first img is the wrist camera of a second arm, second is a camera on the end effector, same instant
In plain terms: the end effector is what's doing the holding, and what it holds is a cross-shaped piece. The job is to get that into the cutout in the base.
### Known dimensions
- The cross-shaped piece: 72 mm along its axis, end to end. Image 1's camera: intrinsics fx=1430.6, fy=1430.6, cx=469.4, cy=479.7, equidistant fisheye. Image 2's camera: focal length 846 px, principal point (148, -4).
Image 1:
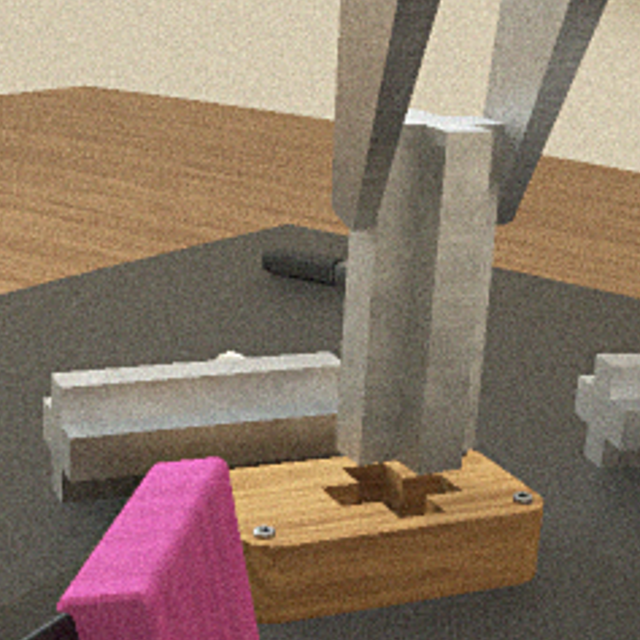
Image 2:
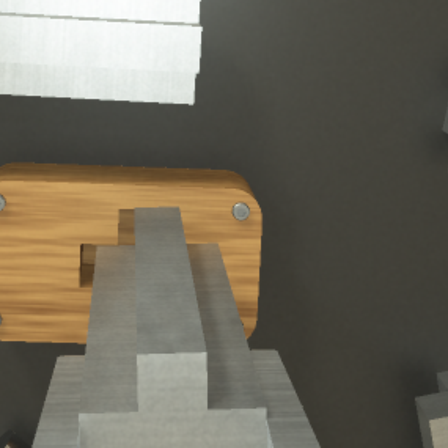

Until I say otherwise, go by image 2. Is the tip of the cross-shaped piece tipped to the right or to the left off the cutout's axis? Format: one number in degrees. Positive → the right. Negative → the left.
0.0
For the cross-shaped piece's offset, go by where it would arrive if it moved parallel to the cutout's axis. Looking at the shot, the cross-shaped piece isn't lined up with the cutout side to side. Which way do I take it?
Left
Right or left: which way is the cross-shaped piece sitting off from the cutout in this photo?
right
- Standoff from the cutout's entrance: 7.7 mm
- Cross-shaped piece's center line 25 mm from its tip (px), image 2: (161, 311)
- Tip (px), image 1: (405, 449)
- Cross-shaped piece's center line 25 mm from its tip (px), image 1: (414, 339)
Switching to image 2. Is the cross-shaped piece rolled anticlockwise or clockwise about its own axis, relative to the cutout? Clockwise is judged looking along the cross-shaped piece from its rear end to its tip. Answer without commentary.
Anticlockwise
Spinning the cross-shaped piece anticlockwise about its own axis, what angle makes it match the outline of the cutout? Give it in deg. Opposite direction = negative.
-3.5
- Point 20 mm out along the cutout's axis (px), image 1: (398, 402)
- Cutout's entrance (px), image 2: (138, 267)
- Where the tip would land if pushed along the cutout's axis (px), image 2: (156, 254)
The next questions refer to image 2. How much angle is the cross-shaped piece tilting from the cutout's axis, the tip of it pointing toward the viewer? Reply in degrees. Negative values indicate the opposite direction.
0.0
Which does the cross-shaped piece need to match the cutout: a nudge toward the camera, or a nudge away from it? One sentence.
It needs a nudge away from the camera.
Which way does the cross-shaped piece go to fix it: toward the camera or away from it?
Away from the camera, 2.9 mm.
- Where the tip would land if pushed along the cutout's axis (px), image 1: (402, 481)
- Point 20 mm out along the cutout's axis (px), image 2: (139, 301)
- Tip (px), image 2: (157, 266)
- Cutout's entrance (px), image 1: (391, 489)
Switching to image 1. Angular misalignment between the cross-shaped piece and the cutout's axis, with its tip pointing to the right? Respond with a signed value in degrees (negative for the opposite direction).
0.0
